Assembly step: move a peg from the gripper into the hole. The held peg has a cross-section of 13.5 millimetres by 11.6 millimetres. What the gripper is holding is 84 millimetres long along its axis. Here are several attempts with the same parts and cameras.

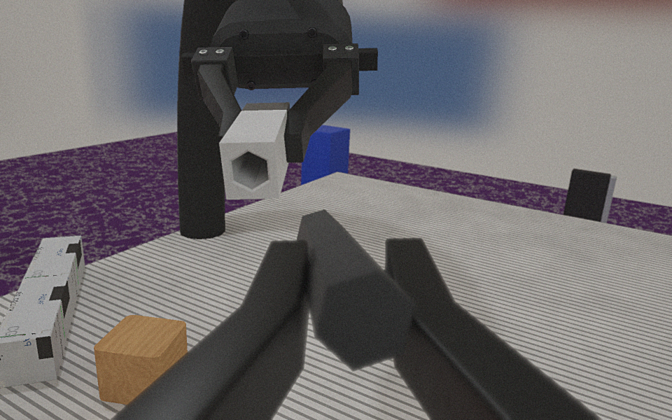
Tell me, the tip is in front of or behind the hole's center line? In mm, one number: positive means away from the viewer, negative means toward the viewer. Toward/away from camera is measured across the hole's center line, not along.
+0.2
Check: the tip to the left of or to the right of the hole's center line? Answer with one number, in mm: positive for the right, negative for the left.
+25.1
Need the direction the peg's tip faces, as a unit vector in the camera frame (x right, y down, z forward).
[-0.10, -0.09, 0.99]
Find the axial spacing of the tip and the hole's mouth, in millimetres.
30.2

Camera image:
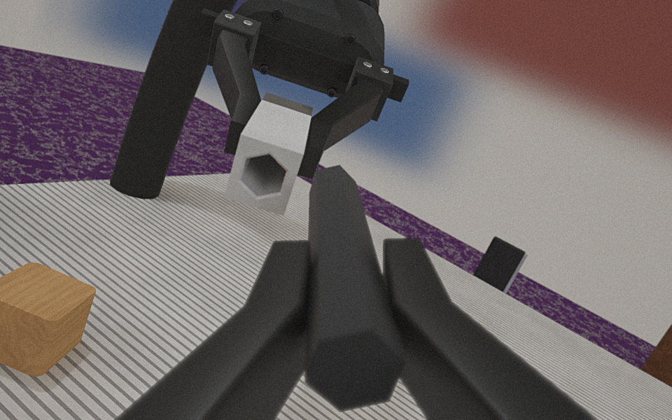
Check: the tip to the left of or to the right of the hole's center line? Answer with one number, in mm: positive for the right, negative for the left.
+19.8
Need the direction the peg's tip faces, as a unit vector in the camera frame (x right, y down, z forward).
[-0.04, -0.33, 0.94]
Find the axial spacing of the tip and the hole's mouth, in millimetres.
2.8

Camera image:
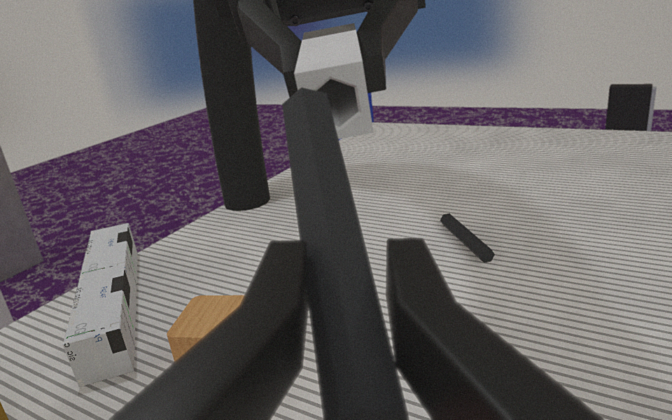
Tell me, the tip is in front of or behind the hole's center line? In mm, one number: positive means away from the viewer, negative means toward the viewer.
-0.6
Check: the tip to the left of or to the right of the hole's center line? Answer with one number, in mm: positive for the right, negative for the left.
-7.2
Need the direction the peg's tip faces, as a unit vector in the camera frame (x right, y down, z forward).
[-0.15, -0.69, 0.71]
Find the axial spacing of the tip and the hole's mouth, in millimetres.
7.0

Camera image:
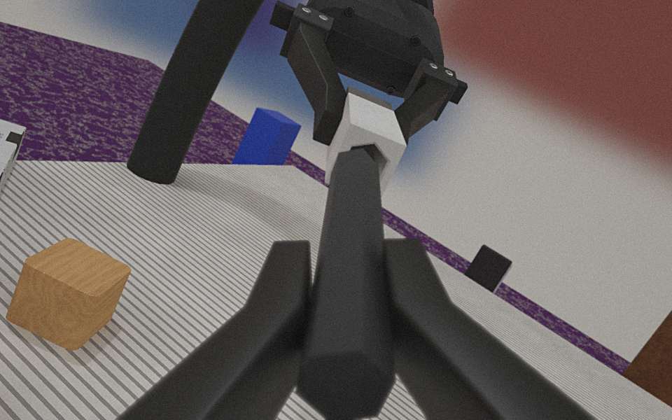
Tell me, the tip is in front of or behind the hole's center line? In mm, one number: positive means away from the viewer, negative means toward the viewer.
-3.2
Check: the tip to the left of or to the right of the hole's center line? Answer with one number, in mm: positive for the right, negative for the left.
-3.2
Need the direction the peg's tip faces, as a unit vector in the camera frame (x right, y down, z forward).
[0.05, -0.41, 0.91]
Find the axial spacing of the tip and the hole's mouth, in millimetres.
12.0

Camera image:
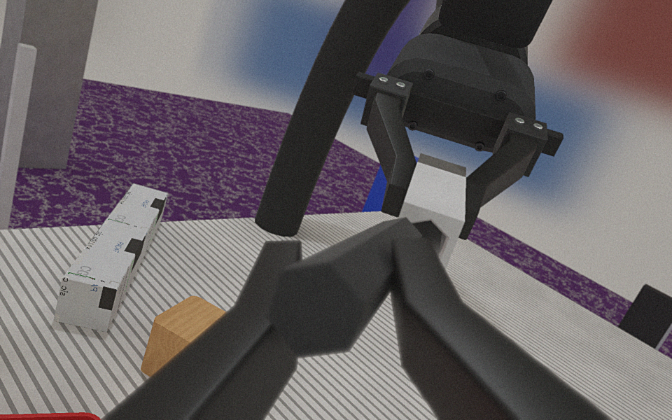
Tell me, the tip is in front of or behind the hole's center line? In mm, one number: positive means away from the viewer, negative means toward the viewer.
-1.9
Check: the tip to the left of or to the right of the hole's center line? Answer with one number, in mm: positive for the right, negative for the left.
-6.9
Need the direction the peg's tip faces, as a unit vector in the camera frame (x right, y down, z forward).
[0.25, -0.05, 0.97]
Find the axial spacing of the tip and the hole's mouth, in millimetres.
6.7

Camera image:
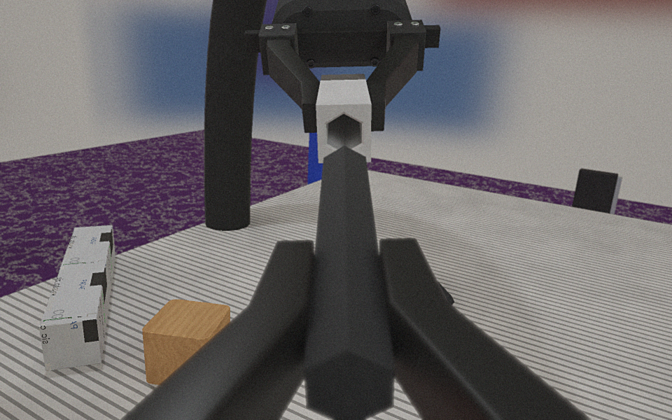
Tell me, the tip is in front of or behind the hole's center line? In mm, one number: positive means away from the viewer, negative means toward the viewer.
0.0
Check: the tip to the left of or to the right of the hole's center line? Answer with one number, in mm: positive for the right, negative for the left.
0.0
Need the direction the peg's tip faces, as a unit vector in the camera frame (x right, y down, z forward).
[0.01, -0.42, 0.91]
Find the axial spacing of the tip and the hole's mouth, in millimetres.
33.0

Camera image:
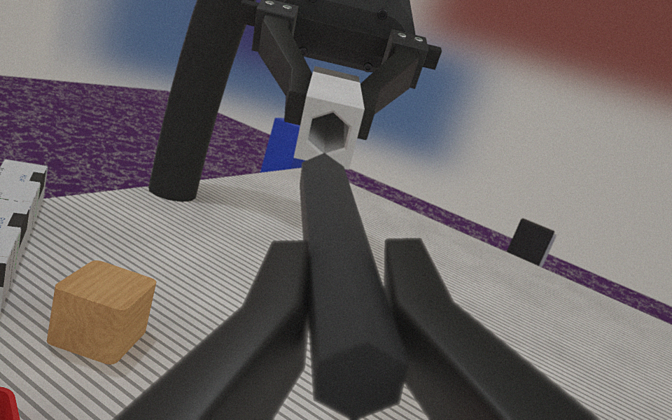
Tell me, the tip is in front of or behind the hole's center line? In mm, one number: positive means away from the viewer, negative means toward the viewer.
+5.7
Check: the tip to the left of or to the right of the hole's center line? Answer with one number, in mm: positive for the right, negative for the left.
-1.0
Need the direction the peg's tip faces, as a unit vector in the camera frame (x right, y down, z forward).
[-0.09, -0.38, 0.92]
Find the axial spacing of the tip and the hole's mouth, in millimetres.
21.4

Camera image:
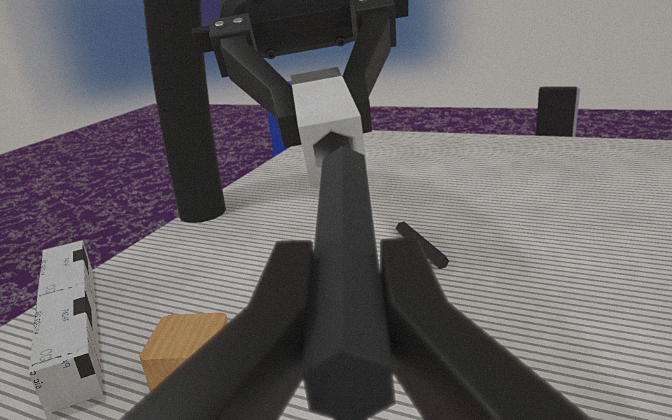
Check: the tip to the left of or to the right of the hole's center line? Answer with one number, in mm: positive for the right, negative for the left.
+1.6
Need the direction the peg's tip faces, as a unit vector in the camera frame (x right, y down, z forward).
[0.01, -0.42, 0.91]
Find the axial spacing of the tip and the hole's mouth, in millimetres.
10.9
